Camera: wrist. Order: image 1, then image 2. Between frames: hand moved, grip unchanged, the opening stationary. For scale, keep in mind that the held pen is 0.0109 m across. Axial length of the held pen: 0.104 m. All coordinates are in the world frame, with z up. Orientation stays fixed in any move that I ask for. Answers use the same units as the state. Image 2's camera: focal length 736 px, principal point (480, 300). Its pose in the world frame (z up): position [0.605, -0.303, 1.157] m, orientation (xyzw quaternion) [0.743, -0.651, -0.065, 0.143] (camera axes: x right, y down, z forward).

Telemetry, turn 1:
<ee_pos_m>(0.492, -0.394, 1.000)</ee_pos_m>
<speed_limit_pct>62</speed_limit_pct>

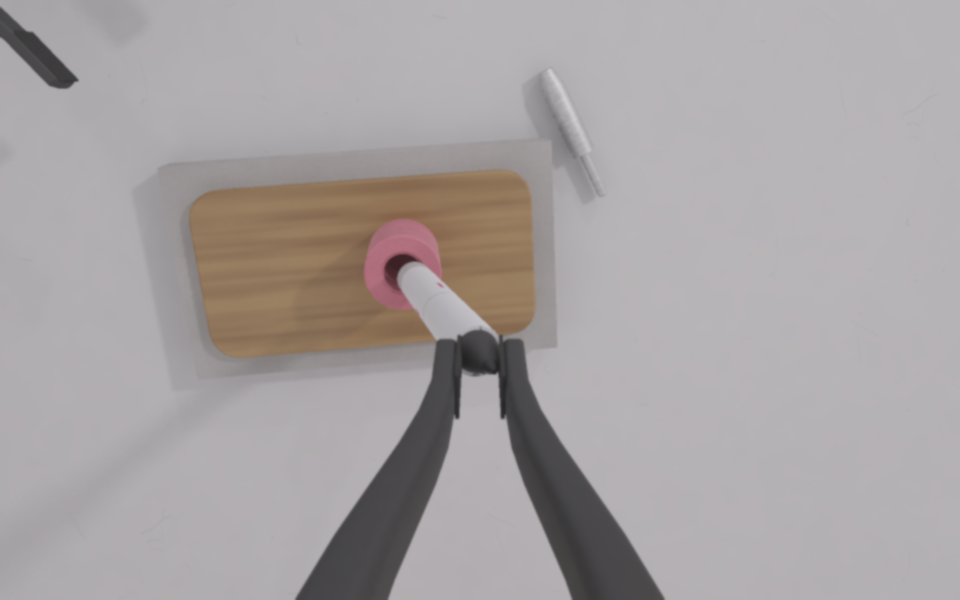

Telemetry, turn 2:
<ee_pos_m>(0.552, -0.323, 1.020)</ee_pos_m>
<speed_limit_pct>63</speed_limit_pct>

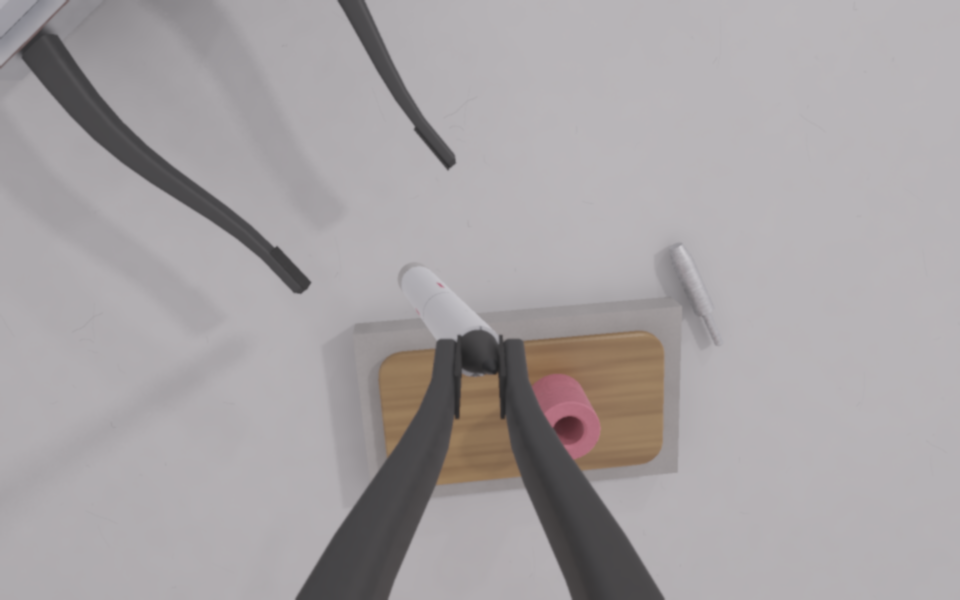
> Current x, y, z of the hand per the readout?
(0.552, -0.323, 1.020)
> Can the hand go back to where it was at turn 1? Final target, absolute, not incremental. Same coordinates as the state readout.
(0.492, -0.394, 1.000)
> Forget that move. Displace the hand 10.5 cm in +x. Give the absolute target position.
(0.657, -0.323, 1.020)
